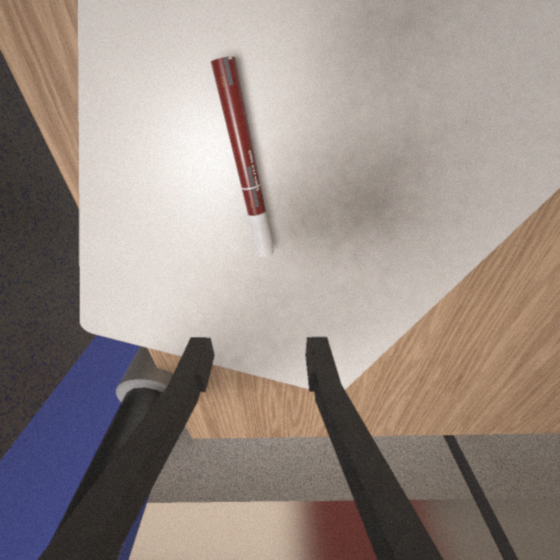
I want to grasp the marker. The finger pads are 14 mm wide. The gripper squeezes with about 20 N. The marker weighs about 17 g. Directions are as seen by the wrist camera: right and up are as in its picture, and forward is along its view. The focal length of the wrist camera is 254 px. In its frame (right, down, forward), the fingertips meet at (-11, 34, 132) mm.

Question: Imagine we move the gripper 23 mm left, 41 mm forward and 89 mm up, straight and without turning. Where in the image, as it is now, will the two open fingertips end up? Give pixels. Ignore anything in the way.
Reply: (195, 199) and (266, 199)

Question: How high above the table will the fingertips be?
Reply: 45 mm

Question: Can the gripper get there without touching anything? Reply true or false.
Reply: true

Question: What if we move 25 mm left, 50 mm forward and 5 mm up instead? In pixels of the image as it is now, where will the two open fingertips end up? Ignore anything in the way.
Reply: (196, 320) and (263, 320)

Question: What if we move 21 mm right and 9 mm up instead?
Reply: (254, 329) and (346, 329)

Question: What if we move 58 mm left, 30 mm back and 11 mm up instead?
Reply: (49, 339) and (169, 339)

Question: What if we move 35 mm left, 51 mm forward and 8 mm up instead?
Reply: (183, 316) and (250, 316)
